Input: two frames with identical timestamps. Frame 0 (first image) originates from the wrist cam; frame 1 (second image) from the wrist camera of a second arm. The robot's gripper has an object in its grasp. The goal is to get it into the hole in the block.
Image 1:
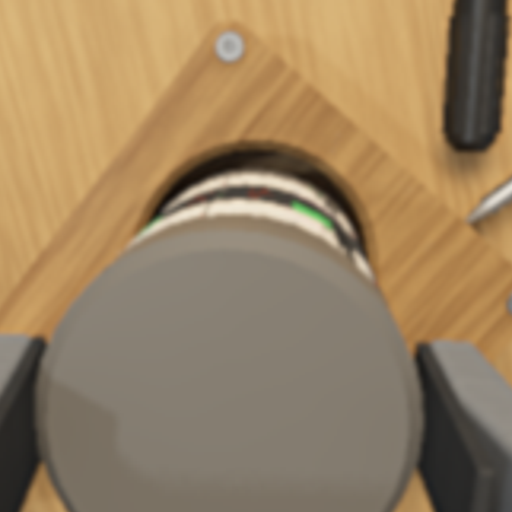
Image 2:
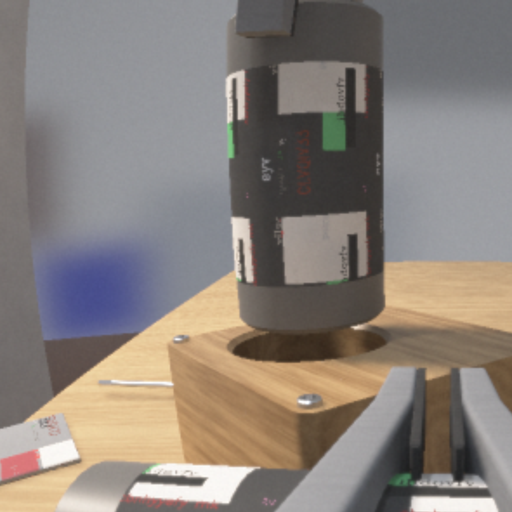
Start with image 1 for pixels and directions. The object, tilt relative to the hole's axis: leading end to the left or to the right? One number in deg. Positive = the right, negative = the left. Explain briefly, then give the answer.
Leading end at (252, 283)
50 mm back along its center line: (243, 334)
If it were straight, that would be at (258, 333)
The difference has a component of 15.3 px to the left
At about 5.58 px/mm, that's 15.3 / 5.58 = 2.7 mm
Its back end leans asin(2.7 / 50) = 3° that way, so its leading end points to the right
=> 3
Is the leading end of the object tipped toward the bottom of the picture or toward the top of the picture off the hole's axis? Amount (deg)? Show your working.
Leading end at (252, 283)
50 mm back along its center line: (243, 334)
If it were straight, that would be at (258, 333)
The difference has a component of 1.0 px toward the bottom of the picture
At about 5.45 px/mm, that's 1.0 / 5.45 = 0.2 mm
Its back end leans asin(0.2 / 50) = 0° that way
=> 0 deg
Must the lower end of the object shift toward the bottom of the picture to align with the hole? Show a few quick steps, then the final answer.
Leading end at (252, 283), hole at (254, 268)
Gap along the axis ≈ 8.9 mm
Pushed straight in, it lands at (252, 276)
Its miss has a component of 8.2 px toward the bottom of the picture
Scale that way ≈ 4.21 px/mm
Offset = 8.2 / 4.21 = 1.9 mm
=> No
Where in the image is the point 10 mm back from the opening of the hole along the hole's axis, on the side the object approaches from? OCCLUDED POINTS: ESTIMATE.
(255, 275)
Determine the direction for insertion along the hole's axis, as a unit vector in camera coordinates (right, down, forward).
[0.00, -0.32, 0.95]
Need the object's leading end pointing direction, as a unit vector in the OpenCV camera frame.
[0.06, -0.32, 0.95]
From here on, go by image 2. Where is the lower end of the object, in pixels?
(312, 314)
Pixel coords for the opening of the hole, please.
(309, 338)
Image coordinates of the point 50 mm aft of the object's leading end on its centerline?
(306, 169)
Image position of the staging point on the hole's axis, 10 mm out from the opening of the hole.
(307, 311)
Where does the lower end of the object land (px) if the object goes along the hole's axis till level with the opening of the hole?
(313, 339)
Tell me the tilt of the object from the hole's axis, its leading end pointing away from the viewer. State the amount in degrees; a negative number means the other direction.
3
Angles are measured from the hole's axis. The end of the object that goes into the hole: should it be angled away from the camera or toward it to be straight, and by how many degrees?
Toward the camera, 3°
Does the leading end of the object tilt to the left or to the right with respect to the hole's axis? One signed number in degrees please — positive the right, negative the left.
1
